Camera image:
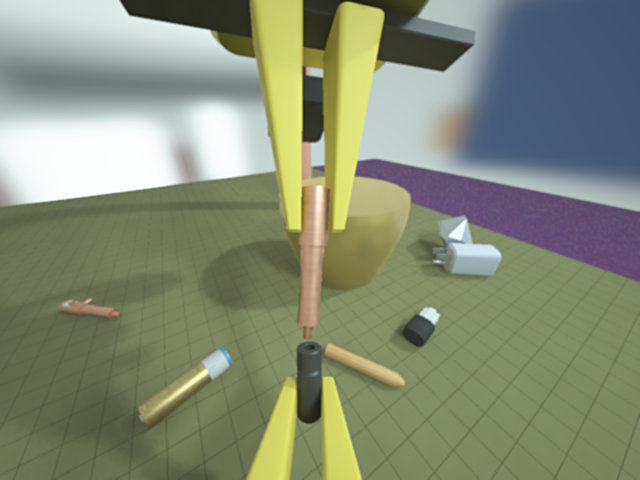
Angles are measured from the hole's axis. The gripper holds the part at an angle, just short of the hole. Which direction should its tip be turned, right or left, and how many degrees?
Right, 3 degrees

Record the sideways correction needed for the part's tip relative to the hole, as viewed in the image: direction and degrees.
Right, 3°

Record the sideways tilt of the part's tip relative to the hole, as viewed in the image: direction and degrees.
Left, 3°

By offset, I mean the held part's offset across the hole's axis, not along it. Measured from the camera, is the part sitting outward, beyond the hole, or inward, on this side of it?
Outward
